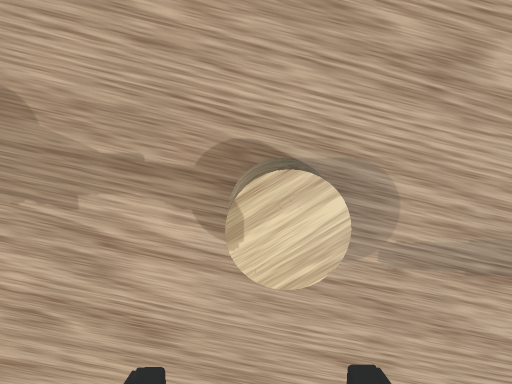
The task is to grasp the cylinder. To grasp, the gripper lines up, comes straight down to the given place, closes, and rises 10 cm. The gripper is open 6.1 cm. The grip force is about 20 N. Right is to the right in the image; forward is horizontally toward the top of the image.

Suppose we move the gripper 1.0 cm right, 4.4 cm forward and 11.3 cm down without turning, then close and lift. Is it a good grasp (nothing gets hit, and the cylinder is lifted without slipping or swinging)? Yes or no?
No
